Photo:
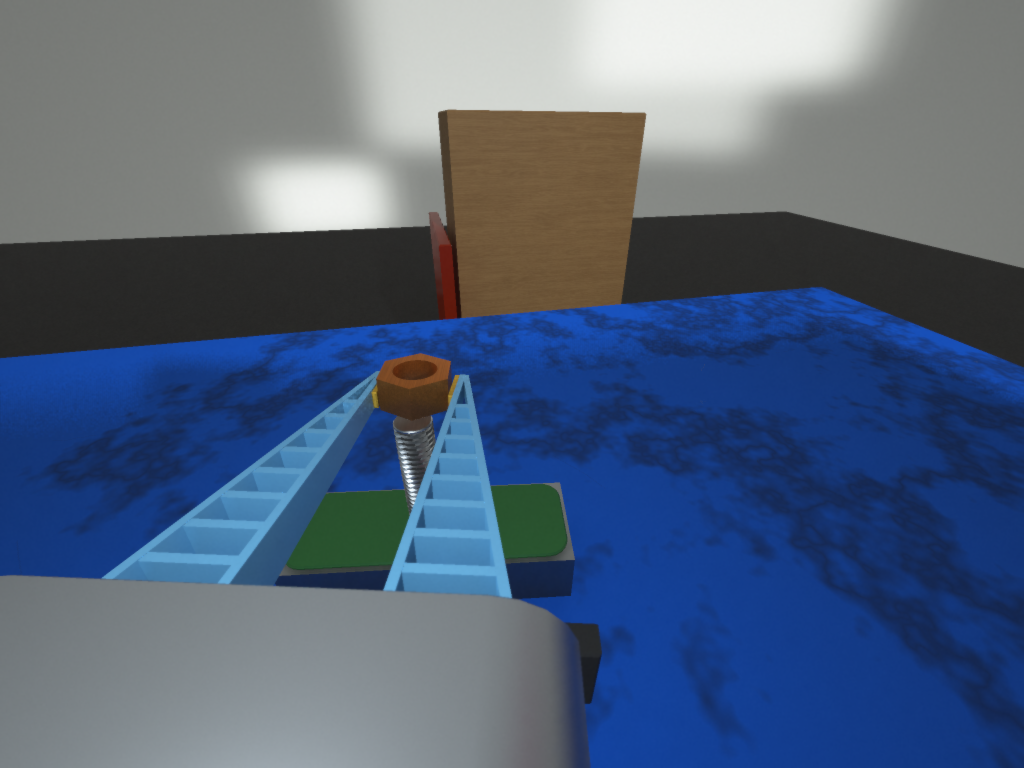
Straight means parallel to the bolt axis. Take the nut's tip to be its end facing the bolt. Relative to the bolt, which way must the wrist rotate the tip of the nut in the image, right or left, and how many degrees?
Right, 2 degrees

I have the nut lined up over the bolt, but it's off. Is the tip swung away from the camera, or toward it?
Toward the camera.

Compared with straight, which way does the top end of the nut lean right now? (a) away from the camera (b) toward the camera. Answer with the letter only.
a

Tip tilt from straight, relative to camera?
2° toward the camera.

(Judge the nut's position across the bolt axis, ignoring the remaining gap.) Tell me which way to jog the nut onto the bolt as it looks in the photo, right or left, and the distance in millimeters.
Left, 3.2 millimeters

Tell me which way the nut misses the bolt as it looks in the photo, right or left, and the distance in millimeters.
Right, 3.2 millimeters

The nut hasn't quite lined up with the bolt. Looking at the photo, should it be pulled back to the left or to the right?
It should be pulled back to the left.

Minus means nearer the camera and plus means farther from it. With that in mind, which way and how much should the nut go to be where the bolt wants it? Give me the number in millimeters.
-2.8 mm

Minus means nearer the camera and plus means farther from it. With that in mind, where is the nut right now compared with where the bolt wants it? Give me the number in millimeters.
+2.8 mm
